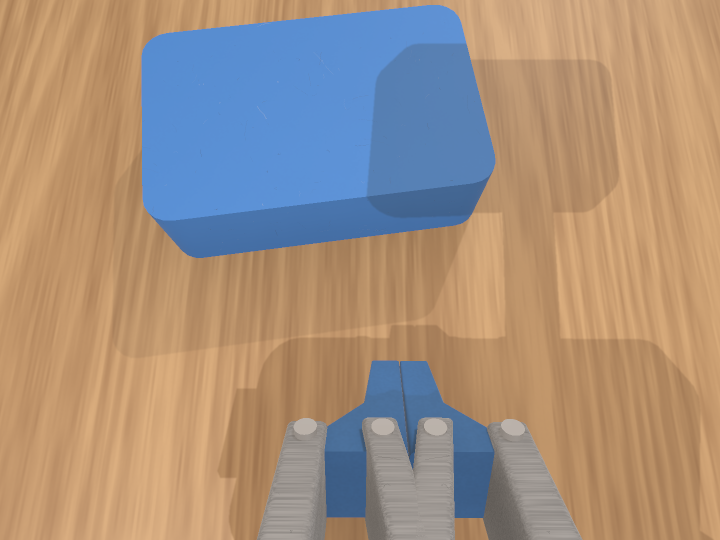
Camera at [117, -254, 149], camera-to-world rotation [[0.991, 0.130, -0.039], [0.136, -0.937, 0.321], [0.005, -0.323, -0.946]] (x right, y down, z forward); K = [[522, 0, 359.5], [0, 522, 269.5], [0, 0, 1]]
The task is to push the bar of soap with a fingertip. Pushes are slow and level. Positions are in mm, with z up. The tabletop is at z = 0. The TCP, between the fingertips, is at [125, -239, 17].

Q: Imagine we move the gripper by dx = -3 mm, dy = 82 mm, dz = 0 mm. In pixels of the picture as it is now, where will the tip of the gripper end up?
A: [418, 113]

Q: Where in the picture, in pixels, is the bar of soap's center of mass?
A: [315, 132]

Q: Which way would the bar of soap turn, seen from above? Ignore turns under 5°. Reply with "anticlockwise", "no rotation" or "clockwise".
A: anticlockwise

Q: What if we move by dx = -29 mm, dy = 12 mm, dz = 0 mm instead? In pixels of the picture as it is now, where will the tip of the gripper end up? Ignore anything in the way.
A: [291, 327]
